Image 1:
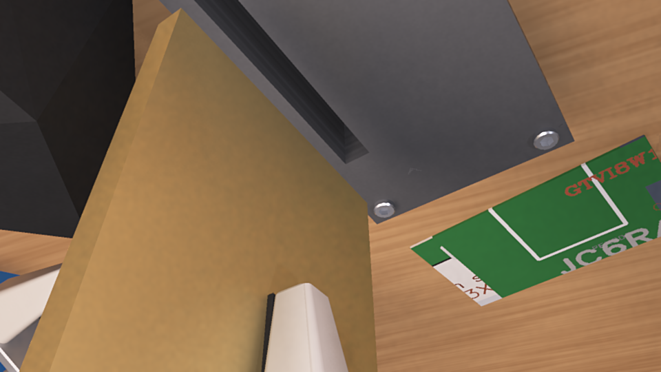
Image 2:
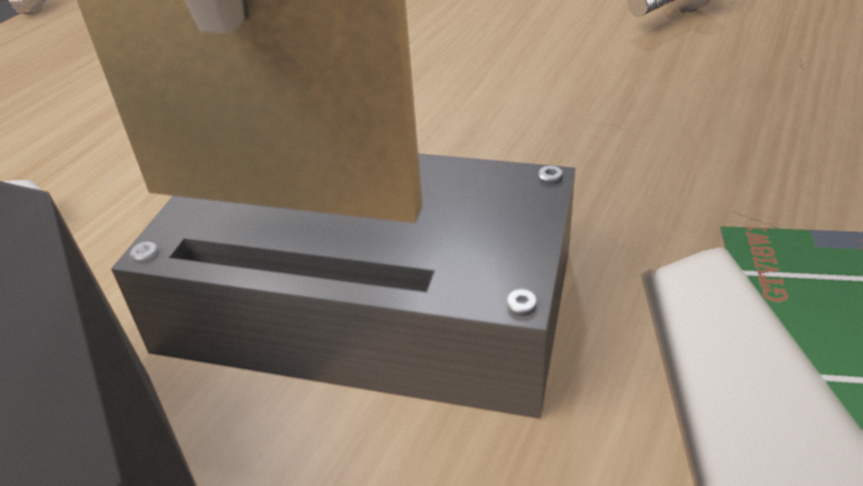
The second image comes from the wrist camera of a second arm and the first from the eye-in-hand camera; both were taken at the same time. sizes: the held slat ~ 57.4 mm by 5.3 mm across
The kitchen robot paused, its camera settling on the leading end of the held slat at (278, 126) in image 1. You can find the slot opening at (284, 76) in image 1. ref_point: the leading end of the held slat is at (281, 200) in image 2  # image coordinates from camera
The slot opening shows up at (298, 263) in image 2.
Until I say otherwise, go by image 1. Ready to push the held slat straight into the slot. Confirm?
Yes. It's lined up and straight, so guide it straight in.
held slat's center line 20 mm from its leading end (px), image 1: (271, 203)
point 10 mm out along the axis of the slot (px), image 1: (281, 105)
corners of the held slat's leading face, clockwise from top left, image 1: (158, 23), (181, 7), (367, 202), (347, 211)
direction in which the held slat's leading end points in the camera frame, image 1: [0.00, -0.73, 0.68]
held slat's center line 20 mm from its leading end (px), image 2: (261, 113)
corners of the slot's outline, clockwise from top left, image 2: (183, 238), (435, 270), (427, 292), (168, 258)
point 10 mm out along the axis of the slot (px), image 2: (290, 227)
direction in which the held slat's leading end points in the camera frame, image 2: [0.06, 0.76, 0.65]
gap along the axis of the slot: 17 mm
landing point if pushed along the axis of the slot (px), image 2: (296, 263)
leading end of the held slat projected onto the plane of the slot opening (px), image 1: (283, 75)
